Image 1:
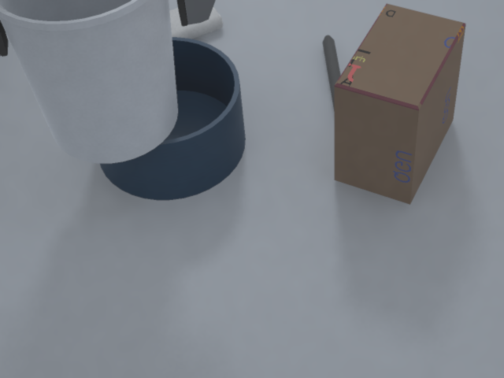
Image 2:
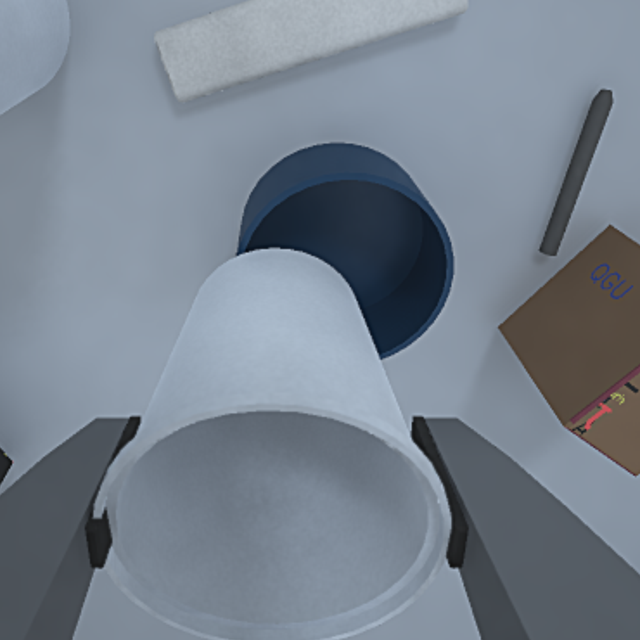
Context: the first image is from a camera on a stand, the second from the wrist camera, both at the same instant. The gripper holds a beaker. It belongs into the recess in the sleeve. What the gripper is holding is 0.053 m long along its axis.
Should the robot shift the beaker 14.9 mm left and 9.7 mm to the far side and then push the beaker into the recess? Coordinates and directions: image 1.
Not yet. That move goes the wrong way. Shift the beaker 14.9 mm right and 9.7 mm to the far side. Then push it straight in.
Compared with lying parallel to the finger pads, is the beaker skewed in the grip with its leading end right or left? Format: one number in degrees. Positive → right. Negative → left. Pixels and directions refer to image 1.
0
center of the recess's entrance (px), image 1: (161, 88)
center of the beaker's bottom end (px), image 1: (114, 116)
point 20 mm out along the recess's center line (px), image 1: (151, 35)
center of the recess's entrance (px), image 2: (343, 278)
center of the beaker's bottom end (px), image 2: (275, 324)
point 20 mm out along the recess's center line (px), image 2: (355, 330)
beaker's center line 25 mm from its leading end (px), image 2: (274, 400)
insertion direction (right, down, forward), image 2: [0.00, -0.43, 0.90]
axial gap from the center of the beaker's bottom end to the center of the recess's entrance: 1.7 mm
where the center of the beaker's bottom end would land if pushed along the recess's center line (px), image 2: (275, 320)
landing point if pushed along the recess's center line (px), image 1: (115, 120)
